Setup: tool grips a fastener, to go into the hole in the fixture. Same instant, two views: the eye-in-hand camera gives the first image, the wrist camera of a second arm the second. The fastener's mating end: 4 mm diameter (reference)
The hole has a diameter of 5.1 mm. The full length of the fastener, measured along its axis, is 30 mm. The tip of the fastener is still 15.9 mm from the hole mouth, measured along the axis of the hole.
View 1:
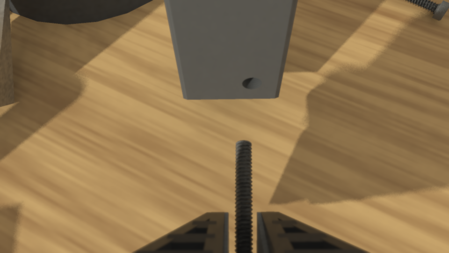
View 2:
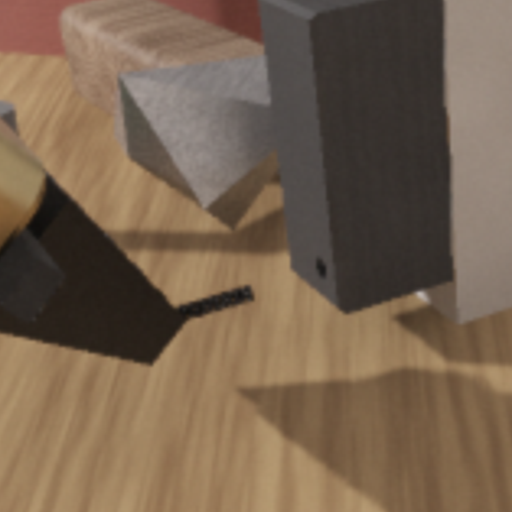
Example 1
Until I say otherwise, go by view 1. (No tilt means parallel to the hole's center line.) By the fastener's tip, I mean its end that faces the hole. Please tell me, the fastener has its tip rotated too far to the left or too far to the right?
Too far to the right.
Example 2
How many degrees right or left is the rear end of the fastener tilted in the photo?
2° left.
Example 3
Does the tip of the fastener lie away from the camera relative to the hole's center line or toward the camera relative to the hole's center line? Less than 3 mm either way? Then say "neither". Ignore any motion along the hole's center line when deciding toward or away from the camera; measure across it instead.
neither
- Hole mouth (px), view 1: (252, 83)
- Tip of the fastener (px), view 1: (243, 143)
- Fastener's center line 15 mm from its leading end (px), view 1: (243, 204)
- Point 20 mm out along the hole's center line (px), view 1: (255, 155)
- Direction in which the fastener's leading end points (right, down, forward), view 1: [0.03, -0.88, 0.48]
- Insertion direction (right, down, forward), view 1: [0.00, -0.87, 0.49]
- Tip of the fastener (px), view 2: (251, 292)
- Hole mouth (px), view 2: (321, 268)
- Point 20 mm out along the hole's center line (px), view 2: (237, 293)
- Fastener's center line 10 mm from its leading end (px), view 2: (207, 305)
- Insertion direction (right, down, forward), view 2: [0.88, -0.32, 0.35]
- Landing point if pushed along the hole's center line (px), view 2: (317, 272)
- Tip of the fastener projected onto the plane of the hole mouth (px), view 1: (241, 88)
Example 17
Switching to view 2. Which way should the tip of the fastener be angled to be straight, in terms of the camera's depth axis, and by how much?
Away from the camera, 2°
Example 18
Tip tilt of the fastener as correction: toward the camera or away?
As correction, the tip should be tilted 2° away from the camera.
